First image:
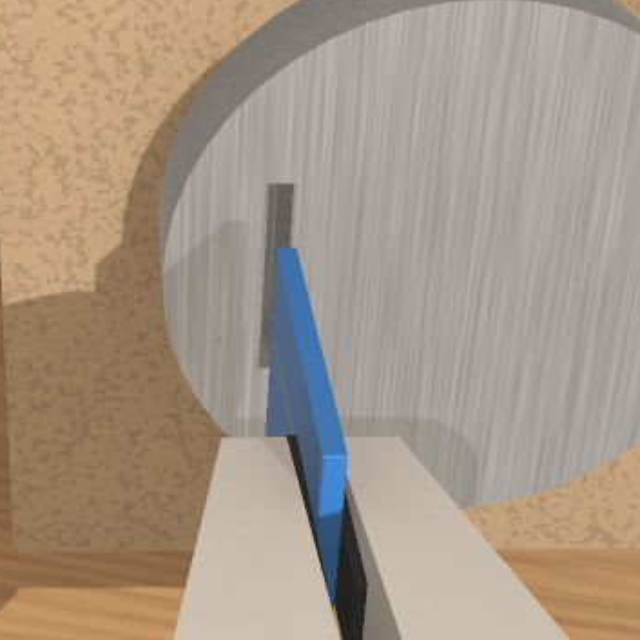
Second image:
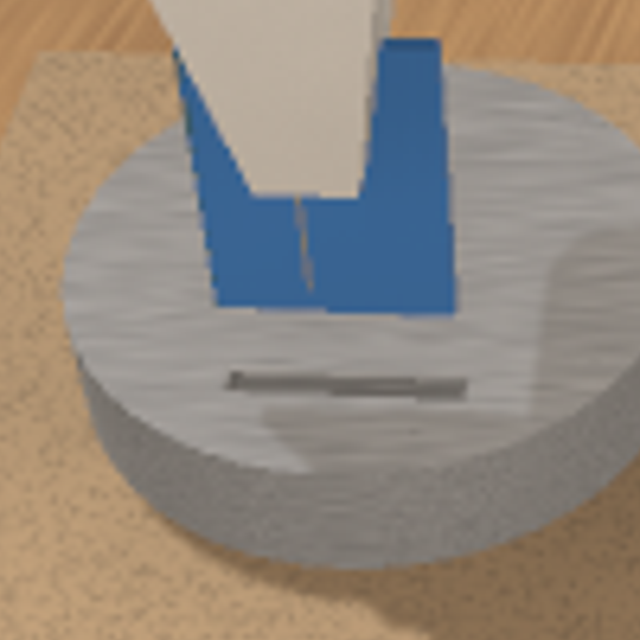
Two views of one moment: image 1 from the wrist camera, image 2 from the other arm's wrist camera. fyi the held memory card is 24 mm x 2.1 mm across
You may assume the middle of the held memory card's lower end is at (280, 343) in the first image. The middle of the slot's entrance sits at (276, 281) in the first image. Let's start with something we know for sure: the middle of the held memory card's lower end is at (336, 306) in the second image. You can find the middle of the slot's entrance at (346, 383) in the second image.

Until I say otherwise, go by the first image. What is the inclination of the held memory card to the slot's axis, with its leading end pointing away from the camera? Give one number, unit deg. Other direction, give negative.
-1

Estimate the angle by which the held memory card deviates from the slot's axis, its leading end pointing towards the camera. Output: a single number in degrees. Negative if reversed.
1
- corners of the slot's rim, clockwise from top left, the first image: (268, 186), (294, 186), (283, 370), (259, 370)
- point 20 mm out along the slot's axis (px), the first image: (299, 388)
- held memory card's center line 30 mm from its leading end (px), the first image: (322, 551)
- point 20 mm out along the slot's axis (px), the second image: (325, 235)
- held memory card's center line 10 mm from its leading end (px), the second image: (327, 229)
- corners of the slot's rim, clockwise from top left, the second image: (231, 369), (466, 378), (463, 397), (226, 388)
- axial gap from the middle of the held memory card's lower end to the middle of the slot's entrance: 11.6 mm
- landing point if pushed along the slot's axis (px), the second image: (348, 389)
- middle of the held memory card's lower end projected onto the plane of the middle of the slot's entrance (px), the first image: (268, 284)
